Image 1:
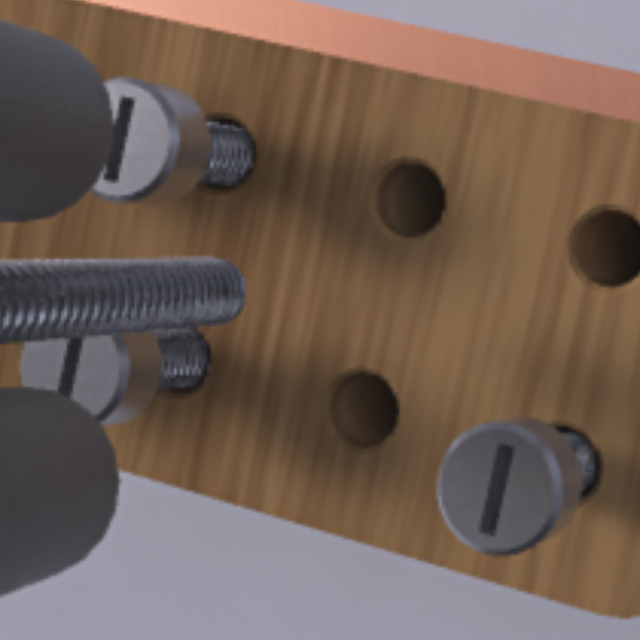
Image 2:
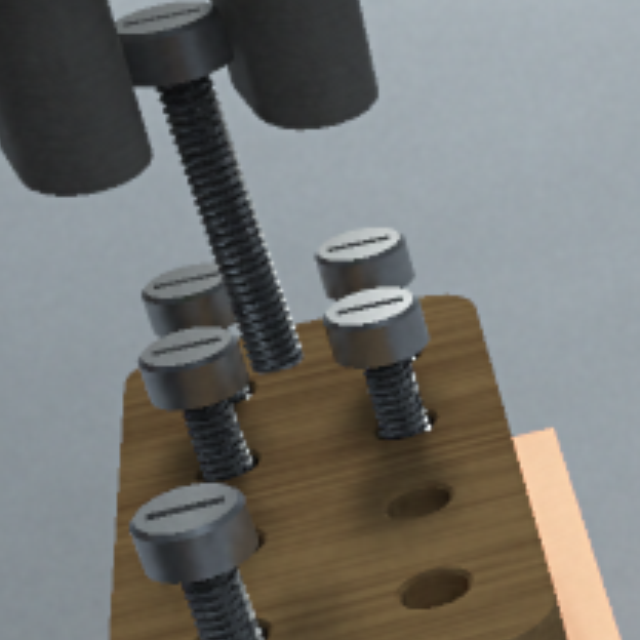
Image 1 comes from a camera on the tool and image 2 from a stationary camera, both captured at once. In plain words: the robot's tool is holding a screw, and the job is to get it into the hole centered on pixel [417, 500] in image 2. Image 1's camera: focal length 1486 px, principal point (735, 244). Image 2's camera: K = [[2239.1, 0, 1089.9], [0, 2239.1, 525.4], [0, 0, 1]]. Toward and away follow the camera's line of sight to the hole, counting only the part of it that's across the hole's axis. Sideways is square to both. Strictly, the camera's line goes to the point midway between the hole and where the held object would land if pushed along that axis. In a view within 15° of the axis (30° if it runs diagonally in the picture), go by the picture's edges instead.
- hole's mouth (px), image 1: (408, 199)
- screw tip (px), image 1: (218, 291)
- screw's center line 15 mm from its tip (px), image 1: (109, 297)
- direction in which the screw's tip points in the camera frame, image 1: [0.23, 0.00, 0.97]
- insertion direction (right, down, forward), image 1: [0.22, 0.02, 0.97]
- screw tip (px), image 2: (278, 363)
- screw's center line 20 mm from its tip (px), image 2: (222, 199)
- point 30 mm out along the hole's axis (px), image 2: (349, 262)
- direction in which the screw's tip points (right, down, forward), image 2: [0.11, 0.85, 0.51]
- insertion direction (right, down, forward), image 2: [0.09, 0.86, 0.51]
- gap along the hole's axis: 17 mm
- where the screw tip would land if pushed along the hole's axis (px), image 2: (319, 494)
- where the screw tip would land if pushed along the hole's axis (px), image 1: (316, 289)

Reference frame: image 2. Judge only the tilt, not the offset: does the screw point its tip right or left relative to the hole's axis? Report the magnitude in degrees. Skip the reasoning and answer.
1° right

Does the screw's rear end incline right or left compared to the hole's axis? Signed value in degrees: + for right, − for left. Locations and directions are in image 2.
-1

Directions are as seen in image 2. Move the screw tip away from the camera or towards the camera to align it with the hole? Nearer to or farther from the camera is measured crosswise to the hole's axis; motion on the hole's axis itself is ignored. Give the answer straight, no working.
towards

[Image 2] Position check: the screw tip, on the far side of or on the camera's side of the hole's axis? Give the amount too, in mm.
8 mm to the far side

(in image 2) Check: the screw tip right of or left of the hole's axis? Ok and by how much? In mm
10 mm left
